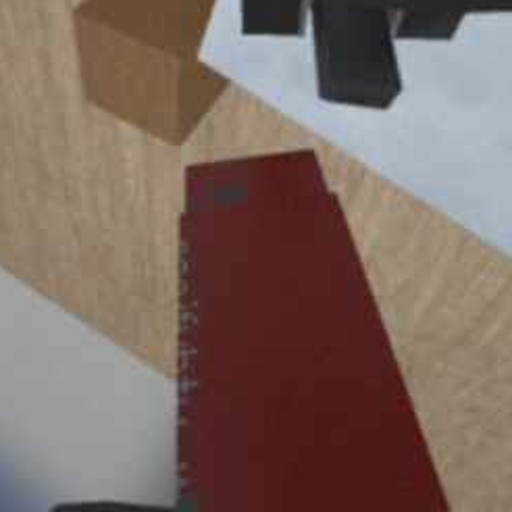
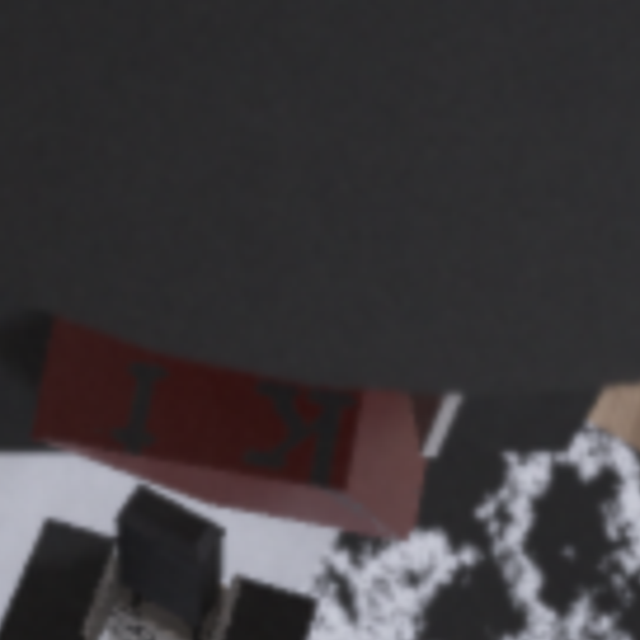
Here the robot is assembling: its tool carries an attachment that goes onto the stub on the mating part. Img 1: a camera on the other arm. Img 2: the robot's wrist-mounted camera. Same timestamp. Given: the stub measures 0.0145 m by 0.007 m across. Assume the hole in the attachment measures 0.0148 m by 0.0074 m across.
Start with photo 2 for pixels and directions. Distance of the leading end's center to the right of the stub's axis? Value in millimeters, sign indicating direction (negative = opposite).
21.5
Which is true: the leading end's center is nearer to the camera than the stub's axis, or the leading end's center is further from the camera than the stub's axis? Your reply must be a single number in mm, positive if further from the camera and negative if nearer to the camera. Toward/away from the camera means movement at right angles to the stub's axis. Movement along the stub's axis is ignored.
3.9
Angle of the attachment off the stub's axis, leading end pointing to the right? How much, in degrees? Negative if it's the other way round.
10.8
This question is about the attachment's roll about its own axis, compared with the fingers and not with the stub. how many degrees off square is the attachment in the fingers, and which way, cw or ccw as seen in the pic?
11.8° cw
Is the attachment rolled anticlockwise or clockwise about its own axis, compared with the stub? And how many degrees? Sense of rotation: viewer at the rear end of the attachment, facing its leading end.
Anticlockwise, 17.1°
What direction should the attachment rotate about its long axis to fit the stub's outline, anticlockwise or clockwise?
Clockwise
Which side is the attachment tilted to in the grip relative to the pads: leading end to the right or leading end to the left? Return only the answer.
Right
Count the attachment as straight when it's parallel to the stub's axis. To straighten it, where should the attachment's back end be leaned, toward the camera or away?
It should be leaned away from the camera.
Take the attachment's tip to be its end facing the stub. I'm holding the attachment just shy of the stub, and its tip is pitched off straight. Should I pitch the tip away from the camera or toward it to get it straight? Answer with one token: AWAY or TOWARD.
TOWARD
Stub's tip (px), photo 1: (361, 101)
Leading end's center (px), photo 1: (253, 191)
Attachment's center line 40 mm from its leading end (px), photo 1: (290, 419)
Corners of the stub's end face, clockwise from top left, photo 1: (337, 92), (392, 100), (384, 110), (330, 102)
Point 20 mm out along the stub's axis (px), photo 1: (376, 204)
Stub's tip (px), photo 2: (169, 517)
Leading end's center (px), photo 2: (332, 460)
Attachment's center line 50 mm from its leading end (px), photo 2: (269, 402)
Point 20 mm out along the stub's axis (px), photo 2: (167, 449)
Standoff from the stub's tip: 14.2 mm
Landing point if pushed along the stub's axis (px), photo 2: (322, 508)
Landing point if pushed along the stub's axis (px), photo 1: (253, 123)
